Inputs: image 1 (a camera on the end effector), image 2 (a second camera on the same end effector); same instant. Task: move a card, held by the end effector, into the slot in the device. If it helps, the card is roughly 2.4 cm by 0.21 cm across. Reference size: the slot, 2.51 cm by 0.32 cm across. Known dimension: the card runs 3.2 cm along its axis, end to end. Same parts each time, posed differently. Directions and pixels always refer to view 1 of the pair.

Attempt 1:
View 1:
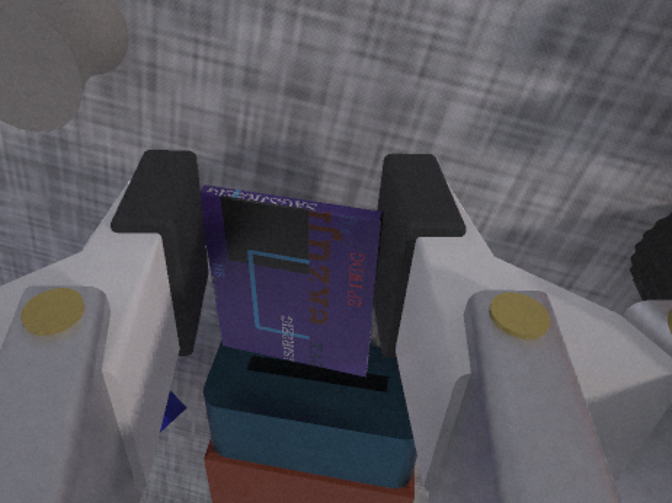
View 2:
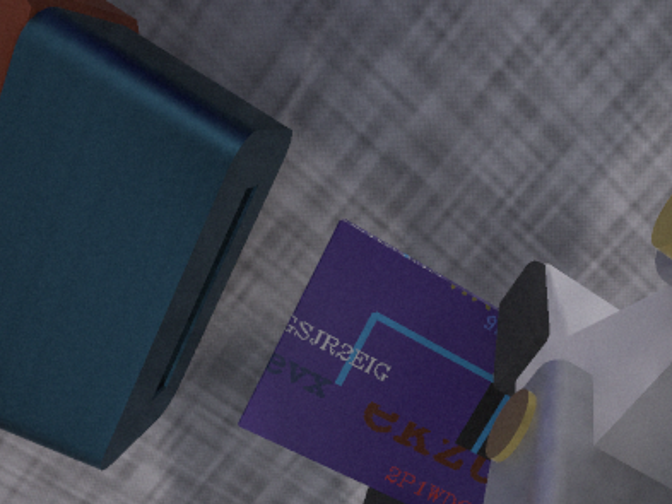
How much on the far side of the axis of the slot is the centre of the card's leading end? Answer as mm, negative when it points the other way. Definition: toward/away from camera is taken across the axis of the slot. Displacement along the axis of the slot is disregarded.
-3.6
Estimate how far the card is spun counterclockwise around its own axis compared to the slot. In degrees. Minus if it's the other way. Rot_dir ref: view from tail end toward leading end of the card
-5
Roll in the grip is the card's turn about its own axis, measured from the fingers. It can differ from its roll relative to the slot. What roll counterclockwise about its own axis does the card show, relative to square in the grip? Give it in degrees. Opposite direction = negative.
-15
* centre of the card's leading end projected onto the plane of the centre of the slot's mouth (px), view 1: (294, 389)
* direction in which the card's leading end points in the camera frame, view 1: [0.02, 0.79, 0.61]

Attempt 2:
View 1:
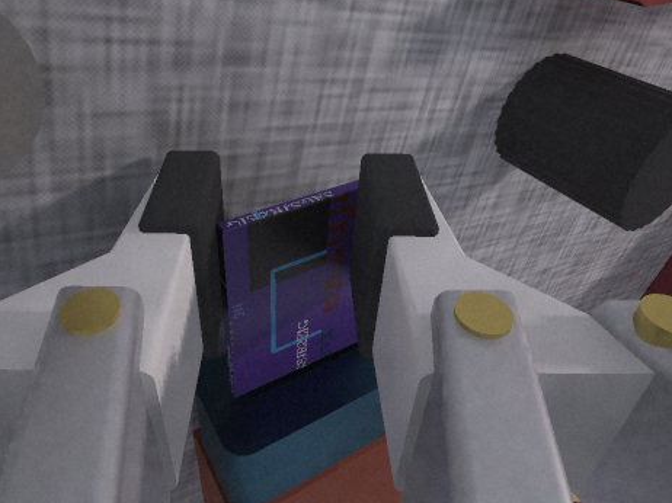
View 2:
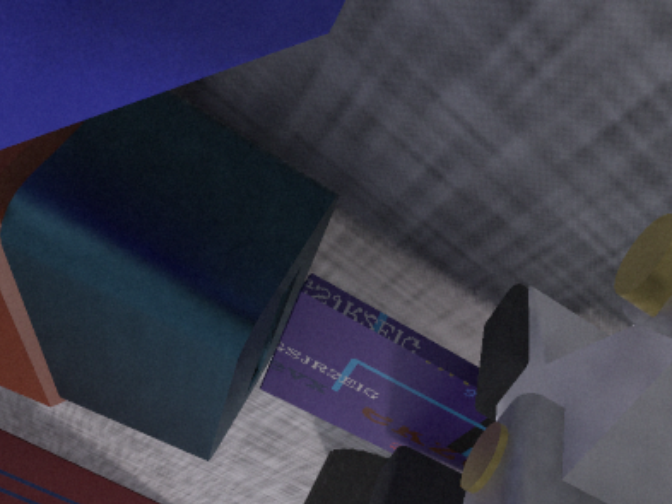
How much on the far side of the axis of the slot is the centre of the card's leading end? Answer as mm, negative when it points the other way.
-1.8
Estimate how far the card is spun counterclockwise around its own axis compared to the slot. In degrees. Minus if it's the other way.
0
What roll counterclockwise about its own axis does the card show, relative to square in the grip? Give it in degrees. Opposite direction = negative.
29
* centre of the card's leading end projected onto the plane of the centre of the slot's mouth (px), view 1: (300, 366)
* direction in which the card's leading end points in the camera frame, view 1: [-0.02, 0.82, 0.57]
